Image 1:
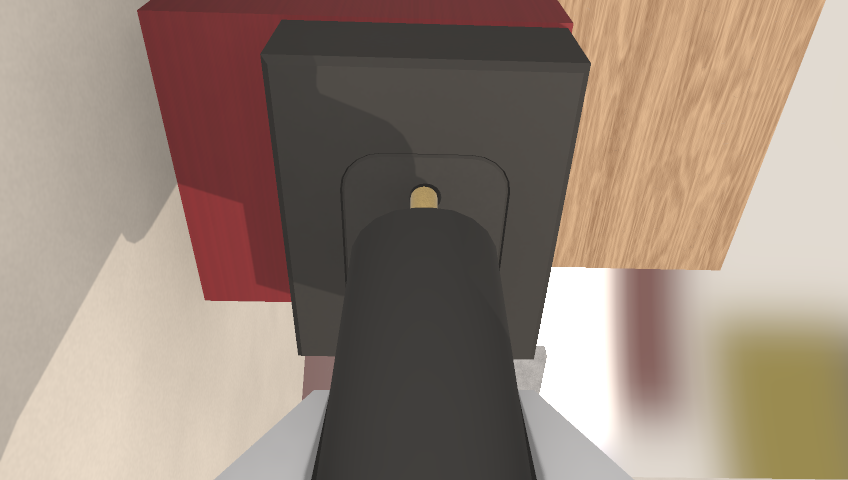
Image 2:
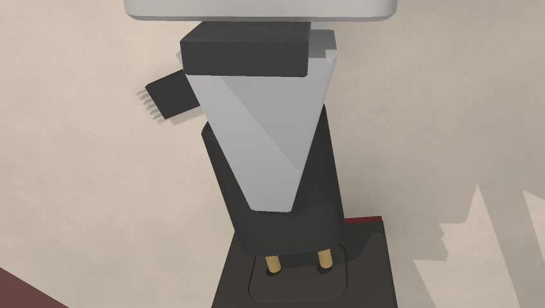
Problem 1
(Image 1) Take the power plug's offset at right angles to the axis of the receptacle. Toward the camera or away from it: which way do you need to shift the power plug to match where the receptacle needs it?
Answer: Away

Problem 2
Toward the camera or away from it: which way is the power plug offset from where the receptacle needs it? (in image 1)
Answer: Toward

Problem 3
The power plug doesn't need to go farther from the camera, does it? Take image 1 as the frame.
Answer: Yes, it does.

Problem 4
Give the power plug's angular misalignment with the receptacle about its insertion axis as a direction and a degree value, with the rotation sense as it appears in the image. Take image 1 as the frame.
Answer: anticlockwise 2 deg

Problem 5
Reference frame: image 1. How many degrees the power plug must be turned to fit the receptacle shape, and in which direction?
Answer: 2° clockwise
